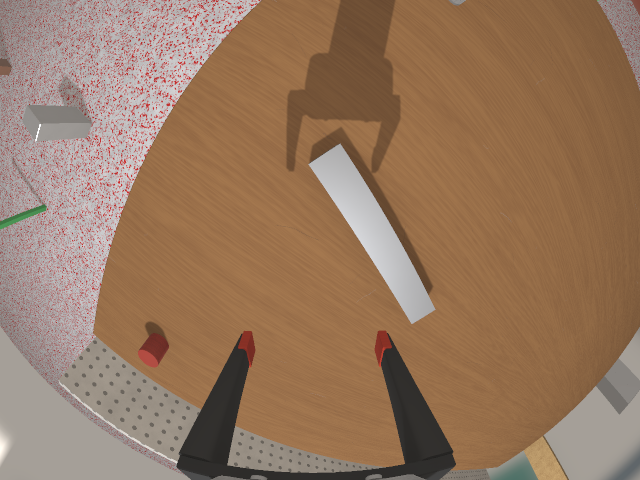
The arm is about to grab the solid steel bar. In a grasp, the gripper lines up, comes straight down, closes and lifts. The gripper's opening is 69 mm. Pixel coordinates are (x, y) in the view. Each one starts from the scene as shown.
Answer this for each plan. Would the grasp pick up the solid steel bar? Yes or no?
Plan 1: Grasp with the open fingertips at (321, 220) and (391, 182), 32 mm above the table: No
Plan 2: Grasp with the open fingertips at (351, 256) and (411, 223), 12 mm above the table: Yes
